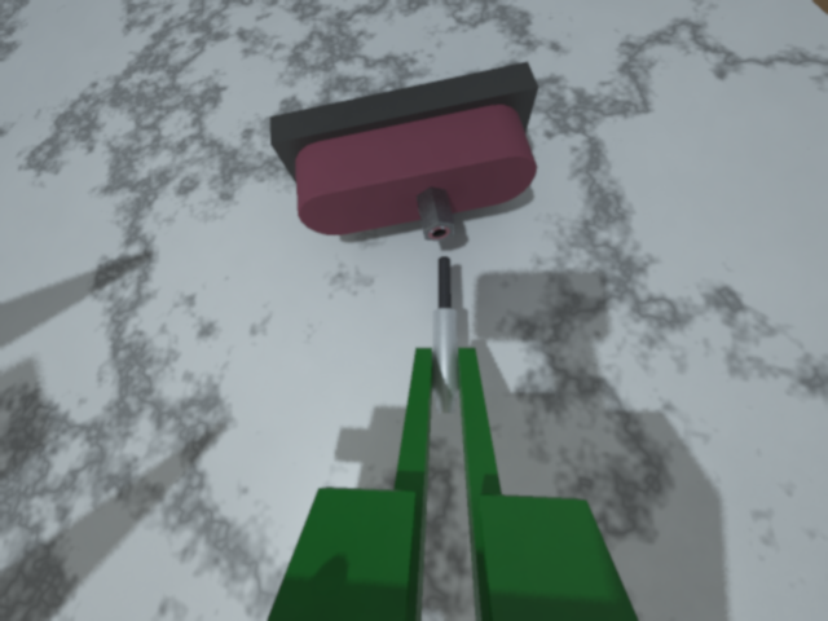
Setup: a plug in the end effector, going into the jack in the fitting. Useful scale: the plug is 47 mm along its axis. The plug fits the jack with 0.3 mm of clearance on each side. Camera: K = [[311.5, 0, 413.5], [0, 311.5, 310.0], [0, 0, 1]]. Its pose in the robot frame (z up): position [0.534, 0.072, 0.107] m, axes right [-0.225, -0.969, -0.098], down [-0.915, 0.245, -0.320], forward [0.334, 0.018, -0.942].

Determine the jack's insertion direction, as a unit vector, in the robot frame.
[1.00, -0.07, 0.00]

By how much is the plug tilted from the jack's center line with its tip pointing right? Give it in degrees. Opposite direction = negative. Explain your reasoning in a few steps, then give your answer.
Tip at [444, 258]
30 mm back along its center line: [445, 351]
If it were straight, that would be at [464, 350]
The difference has a component of 18.9 px left
At about 3.51 px/mm, that's 18.9 / 3.51 = 5.4 mm
Its tail end leans asin(5.4 / 30) = 10° that way, so its tip points right
Answer: 10

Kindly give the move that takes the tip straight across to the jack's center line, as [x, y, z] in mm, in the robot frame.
[0.0, 0.3, 4.3]

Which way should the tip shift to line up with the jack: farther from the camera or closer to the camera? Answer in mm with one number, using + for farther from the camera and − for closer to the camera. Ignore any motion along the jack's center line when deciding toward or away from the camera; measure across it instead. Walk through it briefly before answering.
Tip at [444, 258], jack at [439, 233]
Gap along the axis ≈ 6.6 mm
Pushed straight in, it lands at [440, 240]
Its miss has a component of 7.2 px farther from the camera
Scale that way ≈ 1.68 px/mm
Offset = 7.2 / 1.68 = 4.3 mm
Answer: -4.3

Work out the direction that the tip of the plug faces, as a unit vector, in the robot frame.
[0.97, -0.25, 0.01]

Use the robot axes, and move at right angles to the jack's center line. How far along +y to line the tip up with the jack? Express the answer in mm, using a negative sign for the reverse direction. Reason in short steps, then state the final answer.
Move right ≈ 0.1 mm, along [-0.07, -0.99, 0.10]
Move farther from the camera ≈ -4.3 mm, along [-0.01, -0.10, -1.00]
y: 0.1 × -0.99 + -4.3 × -0.1 = 0.3 mm
Answer: 0.3

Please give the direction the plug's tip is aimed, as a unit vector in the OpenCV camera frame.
[0.02, -0.95, 0.31]

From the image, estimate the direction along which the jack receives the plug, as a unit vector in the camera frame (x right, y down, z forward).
[-0.16, -0.93, 0.33]
